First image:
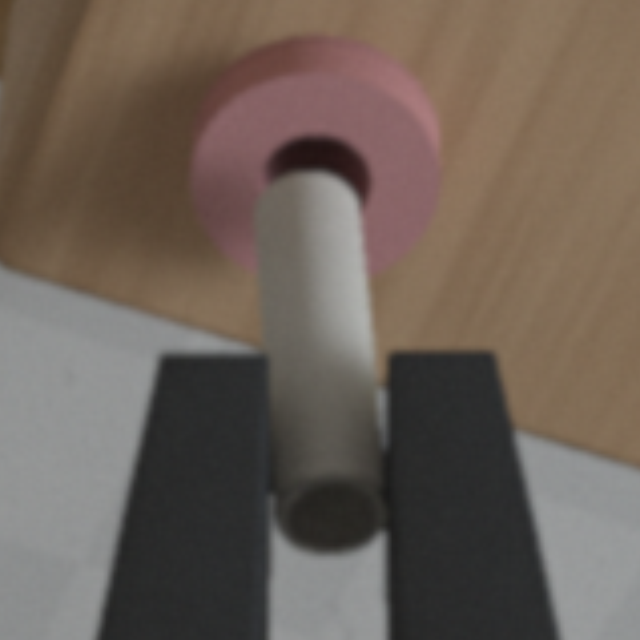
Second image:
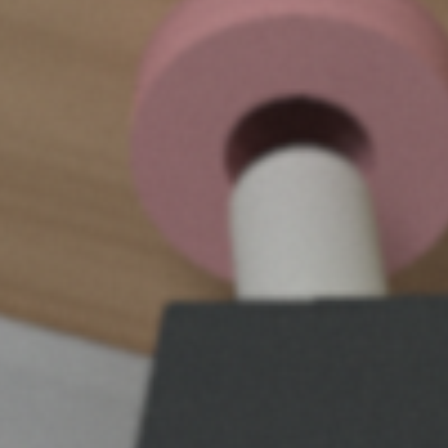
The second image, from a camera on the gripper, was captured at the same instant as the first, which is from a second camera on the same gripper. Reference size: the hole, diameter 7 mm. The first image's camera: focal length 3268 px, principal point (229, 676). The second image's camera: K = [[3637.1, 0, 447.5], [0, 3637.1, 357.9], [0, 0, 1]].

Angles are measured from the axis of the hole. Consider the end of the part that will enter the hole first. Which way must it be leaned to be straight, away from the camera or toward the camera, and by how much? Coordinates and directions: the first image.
Away from the camera, 6°
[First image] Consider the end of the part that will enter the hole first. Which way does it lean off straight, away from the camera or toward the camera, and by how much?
Toward the camera, 6°
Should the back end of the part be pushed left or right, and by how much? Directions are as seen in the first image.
Left, 3°
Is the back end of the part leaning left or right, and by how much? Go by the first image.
Right, 3°
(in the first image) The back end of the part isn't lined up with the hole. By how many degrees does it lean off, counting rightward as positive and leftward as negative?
+3°
